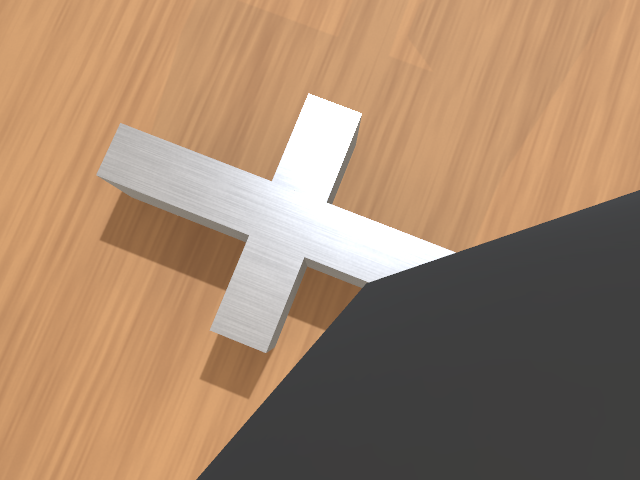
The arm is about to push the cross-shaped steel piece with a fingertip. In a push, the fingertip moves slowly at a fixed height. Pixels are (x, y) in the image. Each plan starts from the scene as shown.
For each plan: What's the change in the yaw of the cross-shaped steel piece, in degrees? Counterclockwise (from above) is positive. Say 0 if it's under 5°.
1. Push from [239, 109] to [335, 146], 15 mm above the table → -20
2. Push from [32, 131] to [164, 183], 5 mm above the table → 0
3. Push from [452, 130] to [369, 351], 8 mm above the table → -40
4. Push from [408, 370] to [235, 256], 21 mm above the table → -29
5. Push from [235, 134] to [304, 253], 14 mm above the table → 0
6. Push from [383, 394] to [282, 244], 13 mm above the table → -11
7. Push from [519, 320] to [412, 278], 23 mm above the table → 0
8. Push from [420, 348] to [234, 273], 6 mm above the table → -31
